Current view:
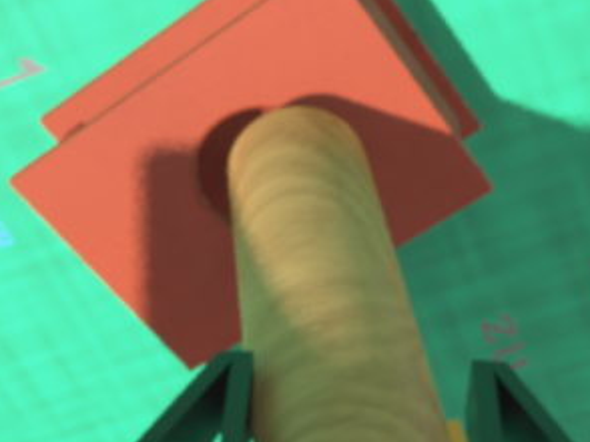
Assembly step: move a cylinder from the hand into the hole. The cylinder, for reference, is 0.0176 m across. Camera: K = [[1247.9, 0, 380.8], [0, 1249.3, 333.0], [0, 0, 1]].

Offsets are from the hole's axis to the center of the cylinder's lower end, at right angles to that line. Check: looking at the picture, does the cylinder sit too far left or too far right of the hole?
Too far right

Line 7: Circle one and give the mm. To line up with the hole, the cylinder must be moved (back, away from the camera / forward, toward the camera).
Back, away from the camera, 5.1 mm

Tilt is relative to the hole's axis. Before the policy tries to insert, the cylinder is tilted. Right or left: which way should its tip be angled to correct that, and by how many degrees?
Right, 7.3 degrees

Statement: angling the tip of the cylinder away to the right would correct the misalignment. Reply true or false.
true

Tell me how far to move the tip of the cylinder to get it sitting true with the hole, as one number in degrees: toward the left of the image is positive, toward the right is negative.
-7.3°
